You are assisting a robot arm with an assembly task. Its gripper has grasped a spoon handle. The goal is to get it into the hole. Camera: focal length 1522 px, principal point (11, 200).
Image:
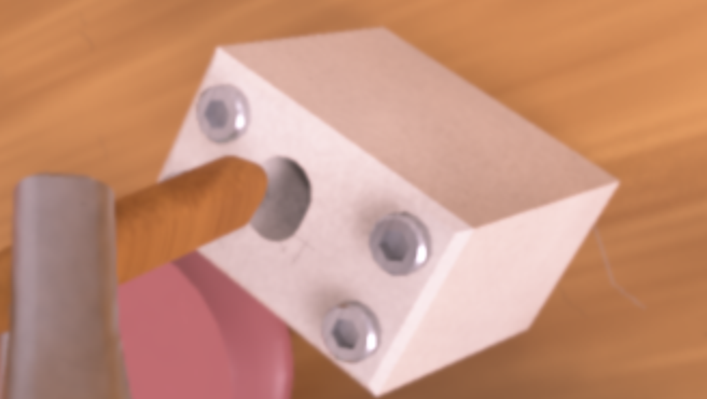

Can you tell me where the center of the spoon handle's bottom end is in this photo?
(251, 183)
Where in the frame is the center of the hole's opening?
(277, 198)
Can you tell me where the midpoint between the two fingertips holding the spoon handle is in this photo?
(53, 235)
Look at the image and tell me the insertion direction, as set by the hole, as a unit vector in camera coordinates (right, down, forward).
[0.69, -0.14, 0.71]
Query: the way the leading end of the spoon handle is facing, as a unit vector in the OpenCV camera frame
[0.67, -0.25, 0.70]
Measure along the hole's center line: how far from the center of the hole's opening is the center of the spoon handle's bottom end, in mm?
2.9 mm
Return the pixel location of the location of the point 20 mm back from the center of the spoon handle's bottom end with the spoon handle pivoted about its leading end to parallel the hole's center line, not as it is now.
(140, 209)
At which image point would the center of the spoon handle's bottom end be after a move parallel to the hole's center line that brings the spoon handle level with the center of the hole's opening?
(266, 180)
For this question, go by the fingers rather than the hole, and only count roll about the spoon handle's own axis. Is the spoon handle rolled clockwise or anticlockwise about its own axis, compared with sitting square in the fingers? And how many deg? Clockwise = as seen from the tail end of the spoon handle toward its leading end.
10 degrees anticlockwise
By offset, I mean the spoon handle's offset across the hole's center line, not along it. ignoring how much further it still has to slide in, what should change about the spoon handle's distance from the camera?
make it closer
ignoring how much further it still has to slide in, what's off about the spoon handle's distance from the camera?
it's too far
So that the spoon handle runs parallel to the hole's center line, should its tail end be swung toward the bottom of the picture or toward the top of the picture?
up
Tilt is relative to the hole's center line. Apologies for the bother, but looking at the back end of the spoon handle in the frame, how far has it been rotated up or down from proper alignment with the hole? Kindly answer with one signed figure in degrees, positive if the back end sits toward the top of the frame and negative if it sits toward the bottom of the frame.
-6°
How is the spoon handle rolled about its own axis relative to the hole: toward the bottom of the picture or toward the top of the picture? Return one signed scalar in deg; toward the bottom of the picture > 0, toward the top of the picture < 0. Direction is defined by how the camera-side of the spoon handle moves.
-8
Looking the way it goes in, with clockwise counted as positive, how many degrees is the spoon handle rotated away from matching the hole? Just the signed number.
-8
